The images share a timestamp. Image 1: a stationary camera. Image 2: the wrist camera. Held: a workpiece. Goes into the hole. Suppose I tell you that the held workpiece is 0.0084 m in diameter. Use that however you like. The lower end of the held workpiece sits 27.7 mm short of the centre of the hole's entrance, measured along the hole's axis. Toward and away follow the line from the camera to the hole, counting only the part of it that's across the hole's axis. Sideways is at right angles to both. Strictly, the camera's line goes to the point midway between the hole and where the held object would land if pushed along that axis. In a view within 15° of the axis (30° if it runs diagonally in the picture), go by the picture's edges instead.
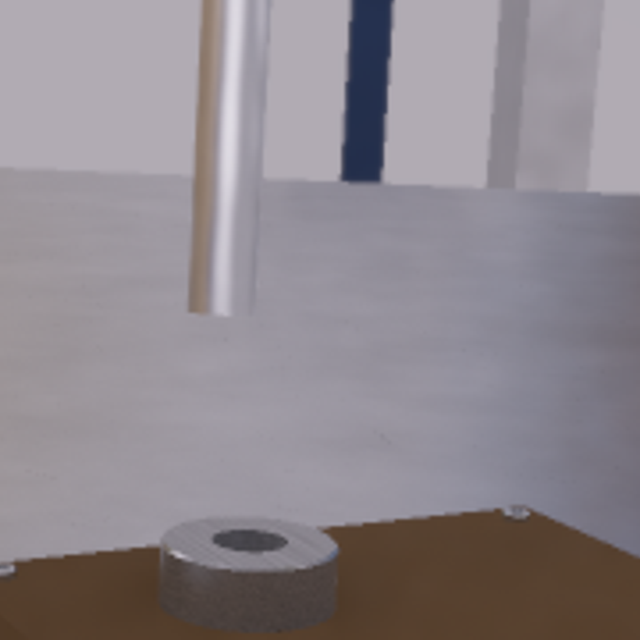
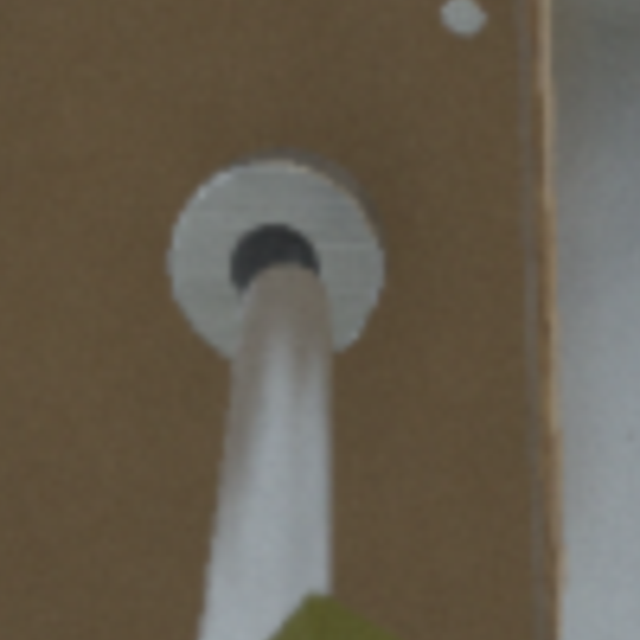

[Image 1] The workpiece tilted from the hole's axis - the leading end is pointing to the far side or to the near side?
near side
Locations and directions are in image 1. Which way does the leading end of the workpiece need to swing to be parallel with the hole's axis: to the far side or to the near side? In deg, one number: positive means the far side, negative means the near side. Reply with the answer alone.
6.9
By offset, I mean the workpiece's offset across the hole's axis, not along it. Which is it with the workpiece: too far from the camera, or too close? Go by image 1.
Too far from the camera, 3.1 mm.
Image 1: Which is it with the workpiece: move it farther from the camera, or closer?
Move it closer to the camera, 3.1 mm.
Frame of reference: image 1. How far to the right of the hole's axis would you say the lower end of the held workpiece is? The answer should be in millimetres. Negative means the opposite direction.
-4.8
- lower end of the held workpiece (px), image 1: (221, 313)
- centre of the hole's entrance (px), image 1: (249, 540)
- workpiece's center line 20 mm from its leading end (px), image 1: (229, 147)
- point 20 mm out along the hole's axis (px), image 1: (257, 382)
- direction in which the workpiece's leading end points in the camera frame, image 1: [-0.05, 0.99, 0.13]
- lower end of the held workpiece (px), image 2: (287, 308)
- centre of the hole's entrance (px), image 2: (274, 267)
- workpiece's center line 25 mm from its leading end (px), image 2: (280, 399)
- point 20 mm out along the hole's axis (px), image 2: (246, 316)
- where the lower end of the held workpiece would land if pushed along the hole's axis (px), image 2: (321, 241)
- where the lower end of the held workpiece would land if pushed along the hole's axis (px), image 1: (211, 531)
